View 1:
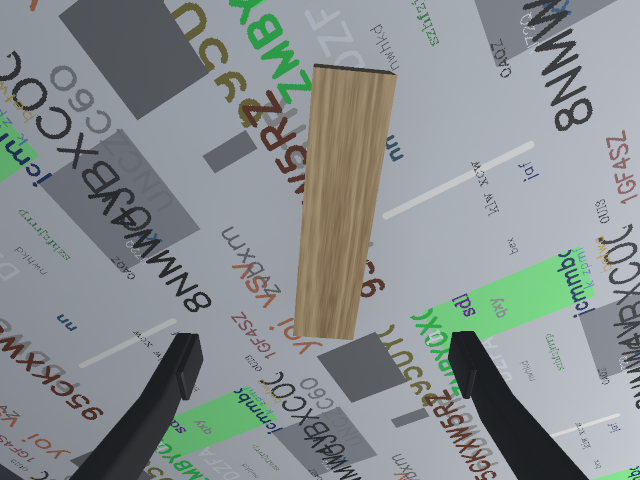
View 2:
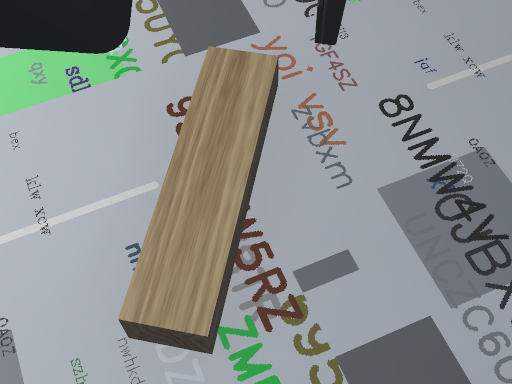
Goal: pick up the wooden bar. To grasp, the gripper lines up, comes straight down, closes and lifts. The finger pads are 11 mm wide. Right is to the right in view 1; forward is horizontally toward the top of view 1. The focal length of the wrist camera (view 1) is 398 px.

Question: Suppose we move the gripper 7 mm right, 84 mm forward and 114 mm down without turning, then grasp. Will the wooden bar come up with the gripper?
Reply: No.

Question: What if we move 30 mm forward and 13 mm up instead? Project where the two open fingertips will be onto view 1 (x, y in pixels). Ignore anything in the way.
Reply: [171, 292] and [481, 289]

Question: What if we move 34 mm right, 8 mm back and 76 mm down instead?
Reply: [313, 251] and [473, 250]
